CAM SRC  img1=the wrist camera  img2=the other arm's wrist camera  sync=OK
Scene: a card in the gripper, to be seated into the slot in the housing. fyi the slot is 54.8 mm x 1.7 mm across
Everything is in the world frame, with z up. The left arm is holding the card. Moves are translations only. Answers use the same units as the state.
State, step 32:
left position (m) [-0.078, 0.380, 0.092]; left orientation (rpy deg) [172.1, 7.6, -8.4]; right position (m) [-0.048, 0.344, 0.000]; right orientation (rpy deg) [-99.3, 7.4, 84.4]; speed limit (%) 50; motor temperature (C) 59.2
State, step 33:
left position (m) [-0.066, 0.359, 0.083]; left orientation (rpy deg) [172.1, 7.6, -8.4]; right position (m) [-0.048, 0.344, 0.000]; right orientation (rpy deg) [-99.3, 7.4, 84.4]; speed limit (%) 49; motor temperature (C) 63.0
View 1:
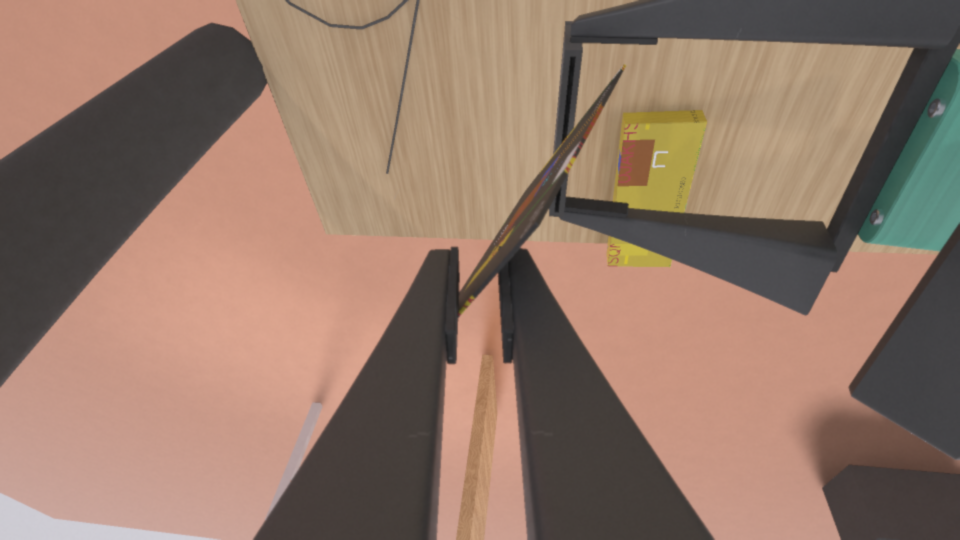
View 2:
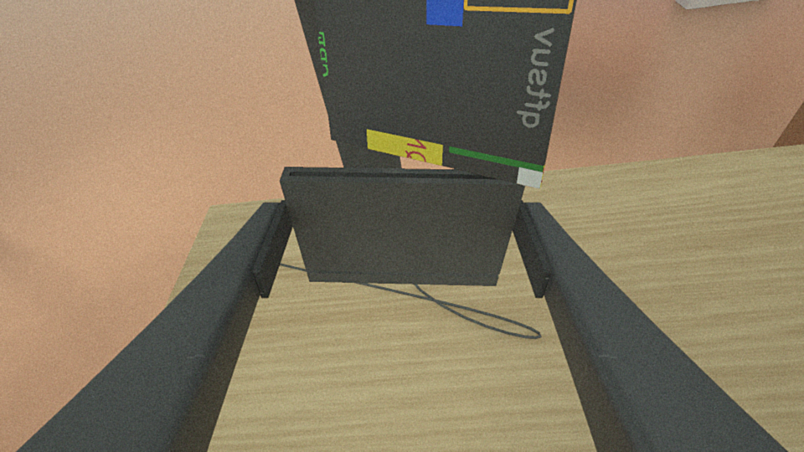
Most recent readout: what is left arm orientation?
[172.1, 7.6, -8.4]

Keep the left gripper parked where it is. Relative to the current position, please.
[0.000, 0.000, 0.000]

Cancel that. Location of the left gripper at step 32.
[-0.078, 0.380, 0.092]
